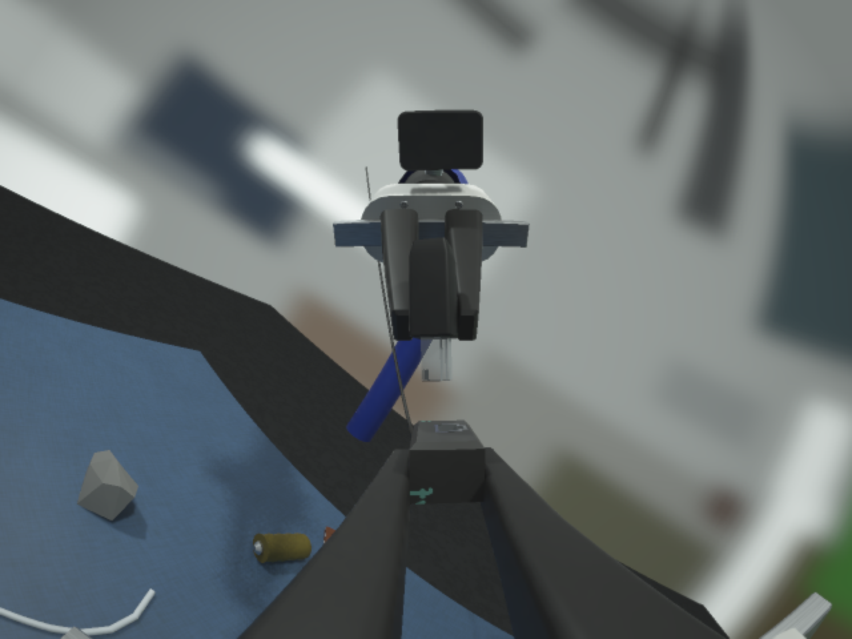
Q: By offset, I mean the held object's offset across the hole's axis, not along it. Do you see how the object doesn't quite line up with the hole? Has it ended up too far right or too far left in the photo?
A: It's ended up too far left.
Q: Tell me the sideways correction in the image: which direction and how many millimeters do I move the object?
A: Right, 4.5 mm
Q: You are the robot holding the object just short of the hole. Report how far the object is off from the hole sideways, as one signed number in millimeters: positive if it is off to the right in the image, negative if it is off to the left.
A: -4.5 mm
